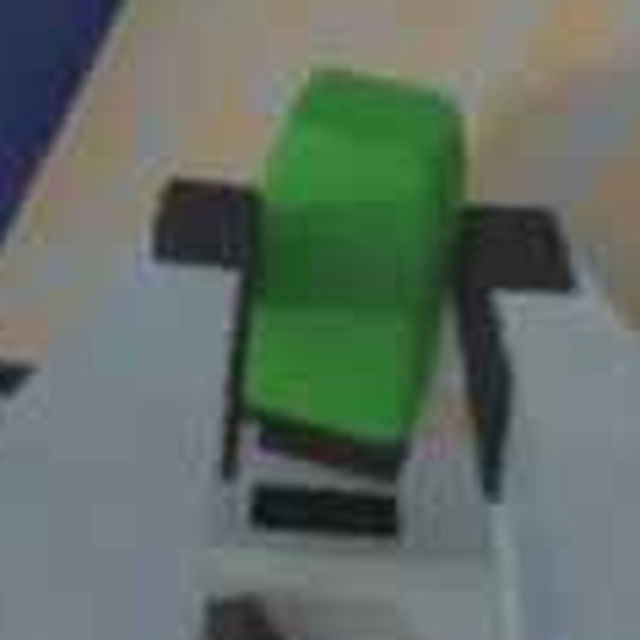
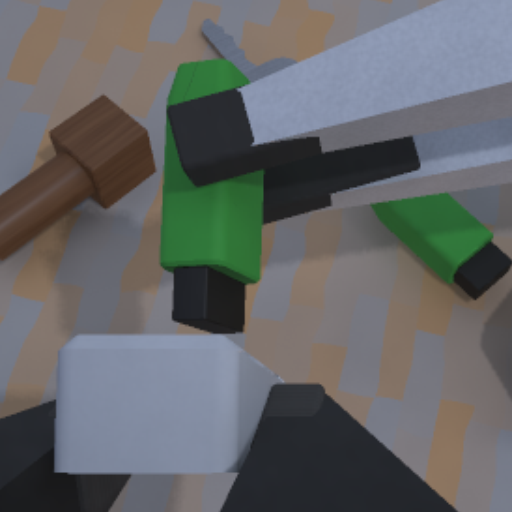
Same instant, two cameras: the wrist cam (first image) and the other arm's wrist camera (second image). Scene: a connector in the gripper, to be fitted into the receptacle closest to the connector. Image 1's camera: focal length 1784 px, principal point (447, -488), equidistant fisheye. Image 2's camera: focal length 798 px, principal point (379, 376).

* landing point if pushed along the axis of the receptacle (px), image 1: (327, 491)
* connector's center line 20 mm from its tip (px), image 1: (351, 298)
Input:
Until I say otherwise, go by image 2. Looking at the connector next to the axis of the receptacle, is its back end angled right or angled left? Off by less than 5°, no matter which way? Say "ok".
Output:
ok
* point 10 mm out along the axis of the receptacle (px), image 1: (333, 441)
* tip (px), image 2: (209, 327)
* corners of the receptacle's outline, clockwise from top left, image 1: (252, 482), (399, 493), (400, 540), (248, 528)
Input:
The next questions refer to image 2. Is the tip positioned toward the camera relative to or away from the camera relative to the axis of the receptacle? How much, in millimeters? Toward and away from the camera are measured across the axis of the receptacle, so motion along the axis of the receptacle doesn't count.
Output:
0.7 mm away
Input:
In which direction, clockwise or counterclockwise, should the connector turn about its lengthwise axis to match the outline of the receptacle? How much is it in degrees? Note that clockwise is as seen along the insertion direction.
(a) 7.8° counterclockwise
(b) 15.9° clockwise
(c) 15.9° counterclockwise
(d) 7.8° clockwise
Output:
c
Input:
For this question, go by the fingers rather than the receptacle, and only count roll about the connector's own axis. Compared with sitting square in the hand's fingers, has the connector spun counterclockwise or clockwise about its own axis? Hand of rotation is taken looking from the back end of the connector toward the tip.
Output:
clockwise
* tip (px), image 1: (332, 449)
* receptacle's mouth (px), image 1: (325, 511)
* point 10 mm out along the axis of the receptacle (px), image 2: (226, 303)
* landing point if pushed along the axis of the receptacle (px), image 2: (208, 365)
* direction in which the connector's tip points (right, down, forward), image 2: [-0.02, 1.00, -0.09]
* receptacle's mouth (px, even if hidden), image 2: (225, 365)
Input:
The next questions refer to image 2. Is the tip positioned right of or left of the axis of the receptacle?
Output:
left
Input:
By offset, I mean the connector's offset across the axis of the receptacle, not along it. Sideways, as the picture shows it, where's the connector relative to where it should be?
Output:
Too far left
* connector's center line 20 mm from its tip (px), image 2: (214, 205)
